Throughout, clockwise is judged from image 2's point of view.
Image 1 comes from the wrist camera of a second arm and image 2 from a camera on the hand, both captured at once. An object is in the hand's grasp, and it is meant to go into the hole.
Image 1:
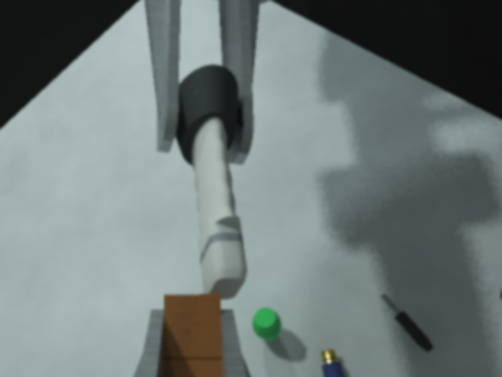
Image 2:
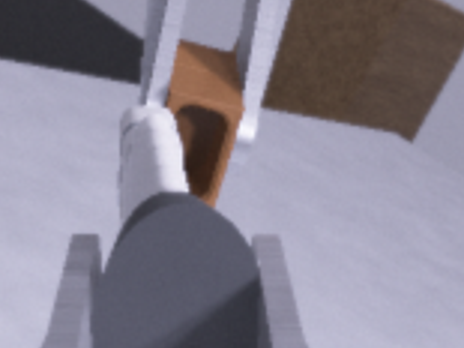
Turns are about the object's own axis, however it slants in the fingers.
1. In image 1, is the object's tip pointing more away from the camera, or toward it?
toward
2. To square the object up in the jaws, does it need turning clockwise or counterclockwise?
counterclockwise
